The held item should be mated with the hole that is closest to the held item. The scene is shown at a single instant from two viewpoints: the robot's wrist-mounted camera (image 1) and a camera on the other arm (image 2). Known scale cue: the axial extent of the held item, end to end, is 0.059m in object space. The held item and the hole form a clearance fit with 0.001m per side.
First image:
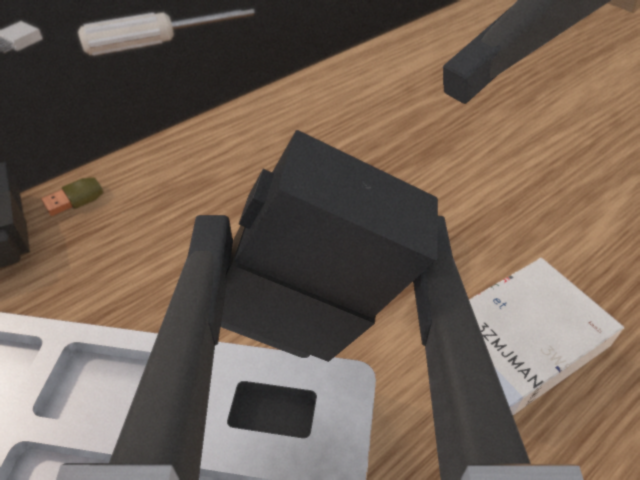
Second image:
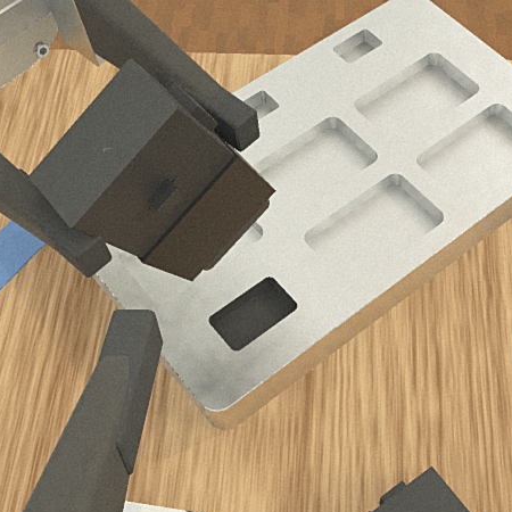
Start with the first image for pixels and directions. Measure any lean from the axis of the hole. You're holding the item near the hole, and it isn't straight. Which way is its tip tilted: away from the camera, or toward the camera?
away
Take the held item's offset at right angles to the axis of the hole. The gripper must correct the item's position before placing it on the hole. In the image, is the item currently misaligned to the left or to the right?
To the right
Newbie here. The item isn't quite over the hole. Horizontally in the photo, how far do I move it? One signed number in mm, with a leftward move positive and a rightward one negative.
+2 mm
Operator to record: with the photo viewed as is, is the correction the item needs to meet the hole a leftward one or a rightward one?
Leftward
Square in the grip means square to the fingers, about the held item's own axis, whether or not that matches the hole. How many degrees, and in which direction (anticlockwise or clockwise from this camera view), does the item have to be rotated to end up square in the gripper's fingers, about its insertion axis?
10°, anticlockwise
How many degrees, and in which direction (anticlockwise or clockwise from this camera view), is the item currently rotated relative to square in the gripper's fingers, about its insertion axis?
10°, clockwise
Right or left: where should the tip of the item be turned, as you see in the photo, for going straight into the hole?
right
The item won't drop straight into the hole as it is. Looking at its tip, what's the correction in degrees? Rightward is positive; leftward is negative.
+24°
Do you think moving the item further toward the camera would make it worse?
Yes
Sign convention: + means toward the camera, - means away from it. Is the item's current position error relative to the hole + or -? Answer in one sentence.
The error is +.
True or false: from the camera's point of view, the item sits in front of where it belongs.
True
